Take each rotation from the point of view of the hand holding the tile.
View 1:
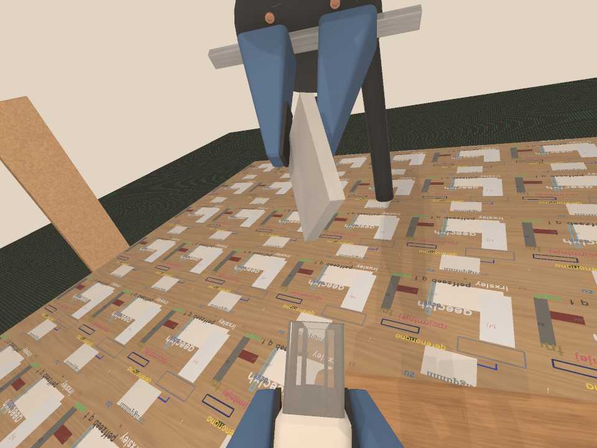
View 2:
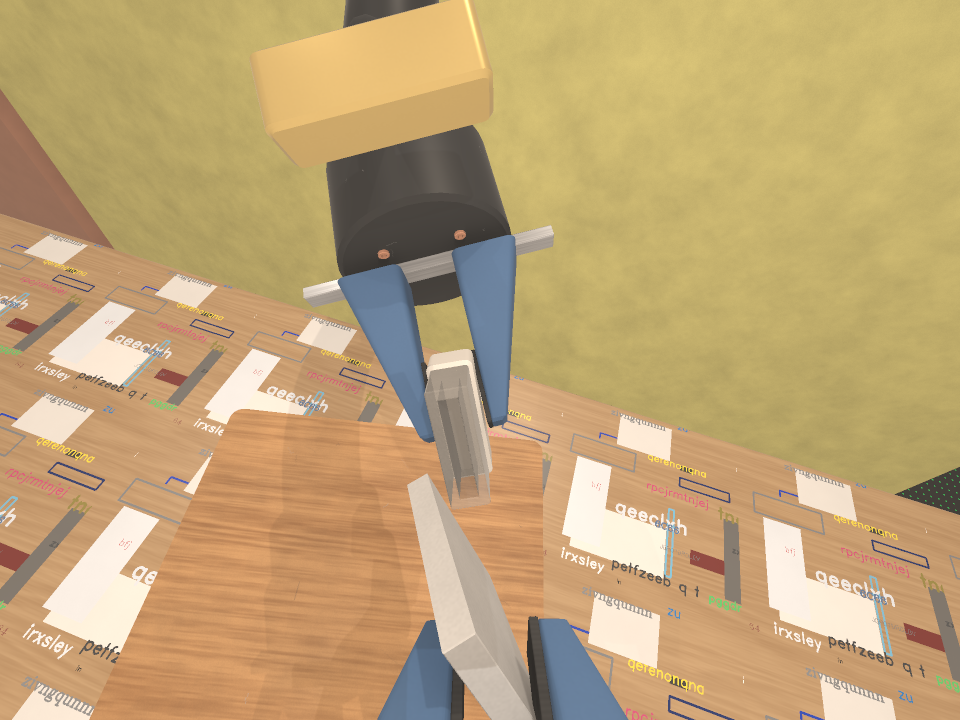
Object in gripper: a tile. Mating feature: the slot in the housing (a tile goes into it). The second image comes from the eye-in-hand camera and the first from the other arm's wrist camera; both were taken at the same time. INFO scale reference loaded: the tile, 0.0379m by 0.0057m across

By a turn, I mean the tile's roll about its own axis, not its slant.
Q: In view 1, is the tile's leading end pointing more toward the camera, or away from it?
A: toward

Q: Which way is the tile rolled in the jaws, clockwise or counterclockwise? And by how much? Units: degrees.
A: 26° counterclockwise

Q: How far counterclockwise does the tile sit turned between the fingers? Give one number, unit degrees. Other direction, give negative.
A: 26
